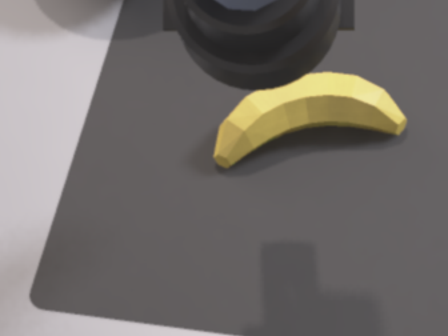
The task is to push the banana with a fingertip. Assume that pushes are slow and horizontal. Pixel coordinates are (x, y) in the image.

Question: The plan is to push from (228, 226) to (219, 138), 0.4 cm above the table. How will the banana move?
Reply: It slides, and turns clockwise by about 20° (seen from above).

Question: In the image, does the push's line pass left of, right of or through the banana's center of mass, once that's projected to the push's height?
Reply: Left of it

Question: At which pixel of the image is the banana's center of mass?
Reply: (304, 109)

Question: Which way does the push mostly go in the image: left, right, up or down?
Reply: up
